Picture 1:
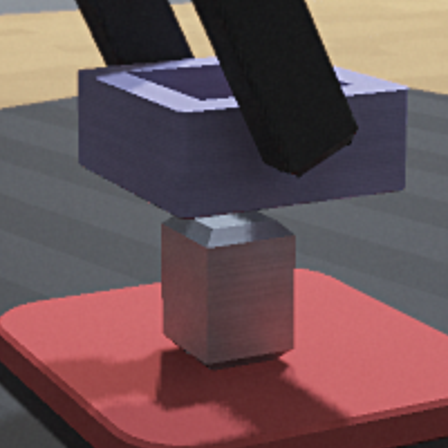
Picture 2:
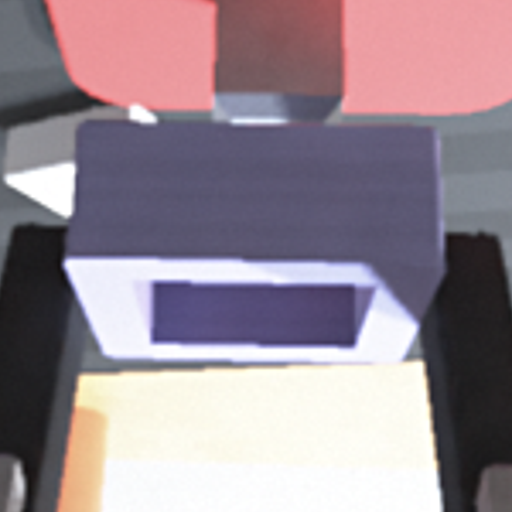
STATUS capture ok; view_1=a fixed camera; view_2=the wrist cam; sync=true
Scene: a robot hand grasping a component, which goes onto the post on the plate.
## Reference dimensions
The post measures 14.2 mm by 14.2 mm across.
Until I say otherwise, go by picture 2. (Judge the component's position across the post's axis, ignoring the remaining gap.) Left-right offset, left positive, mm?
2.2 mm
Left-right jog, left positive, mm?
-2.2 mm
